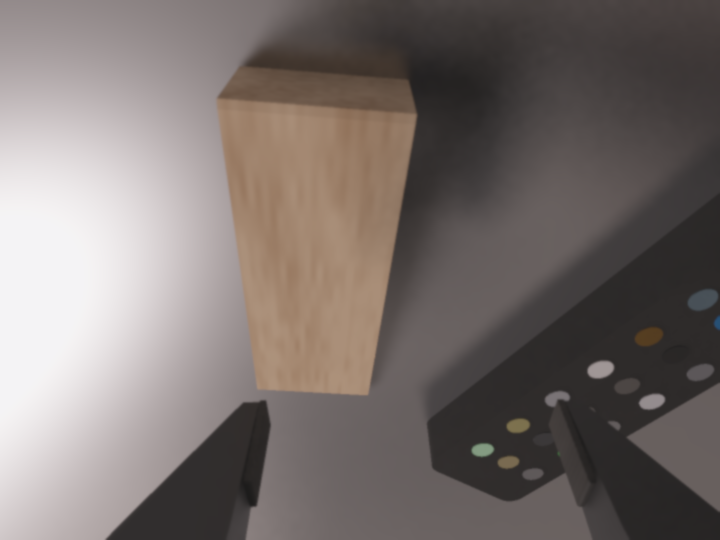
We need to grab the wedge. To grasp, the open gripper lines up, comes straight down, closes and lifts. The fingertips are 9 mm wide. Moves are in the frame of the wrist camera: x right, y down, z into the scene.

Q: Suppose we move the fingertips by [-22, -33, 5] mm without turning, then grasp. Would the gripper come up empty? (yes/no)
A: yes

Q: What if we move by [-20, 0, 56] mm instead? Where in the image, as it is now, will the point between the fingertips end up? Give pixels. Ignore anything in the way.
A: [332, 364]

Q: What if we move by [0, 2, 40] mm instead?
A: [397, 381]

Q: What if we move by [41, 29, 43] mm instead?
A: [531, 465]

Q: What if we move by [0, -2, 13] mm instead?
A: [405, 391]

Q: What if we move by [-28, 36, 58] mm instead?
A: [311, 469]

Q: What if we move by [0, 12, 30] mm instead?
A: [399, 424]

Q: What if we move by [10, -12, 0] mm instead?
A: [453, 359]
